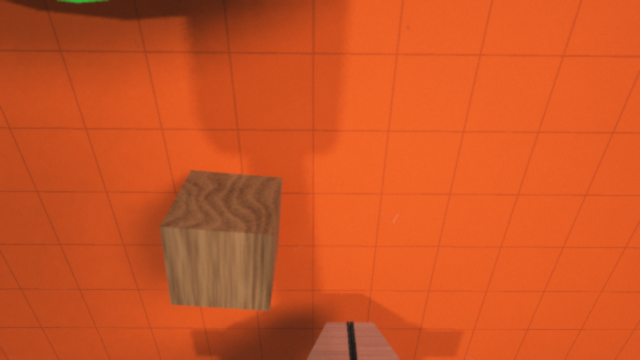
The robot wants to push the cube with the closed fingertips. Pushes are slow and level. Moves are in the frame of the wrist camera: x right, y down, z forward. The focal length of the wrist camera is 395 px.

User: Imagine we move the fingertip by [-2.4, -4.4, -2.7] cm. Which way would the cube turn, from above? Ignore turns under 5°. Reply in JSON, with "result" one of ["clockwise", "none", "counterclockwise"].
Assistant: {"result": "counterclockwise"}
